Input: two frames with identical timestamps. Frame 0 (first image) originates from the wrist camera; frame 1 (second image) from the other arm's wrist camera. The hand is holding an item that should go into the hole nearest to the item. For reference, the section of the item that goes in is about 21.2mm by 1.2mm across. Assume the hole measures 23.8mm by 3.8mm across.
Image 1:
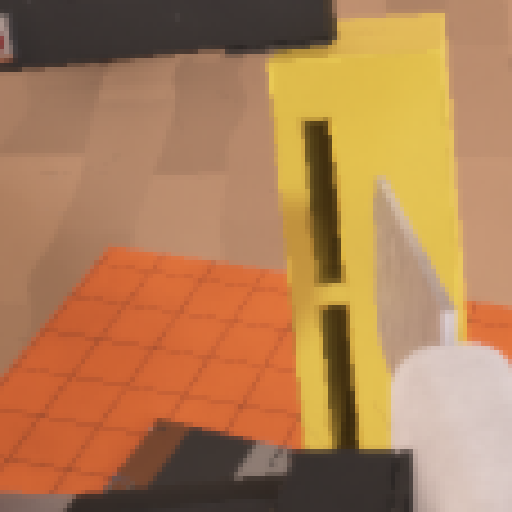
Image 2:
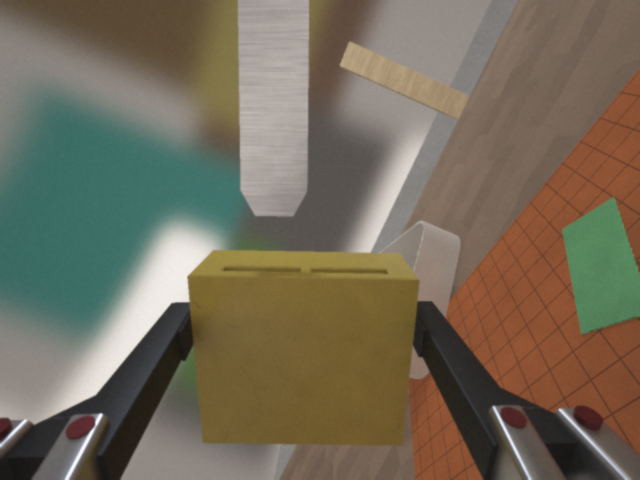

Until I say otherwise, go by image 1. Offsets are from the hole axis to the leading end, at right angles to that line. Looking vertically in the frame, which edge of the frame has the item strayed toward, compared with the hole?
The bottom edge
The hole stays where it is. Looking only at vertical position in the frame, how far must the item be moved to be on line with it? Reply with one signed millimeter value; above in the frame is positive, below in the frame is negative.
+2.4 mm
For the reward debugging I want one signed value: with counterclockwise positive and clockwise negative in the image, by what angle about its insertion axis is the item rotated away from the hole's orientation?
-4°
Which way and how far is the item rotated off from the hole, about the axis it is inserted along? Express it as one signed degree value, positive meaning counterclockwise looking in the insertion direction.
-4°
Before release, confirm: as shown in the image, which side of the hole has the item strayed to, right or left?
Right
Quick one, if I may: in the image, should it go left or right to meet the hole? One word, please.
left
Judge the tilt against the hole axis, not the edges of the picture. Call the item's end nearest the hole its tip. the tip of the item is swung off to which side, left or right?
left
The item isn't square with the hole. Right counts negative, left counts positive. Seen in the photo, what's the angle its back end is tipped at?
-8°
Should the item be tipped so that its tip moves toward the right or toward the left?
Its tip should move toward the right.
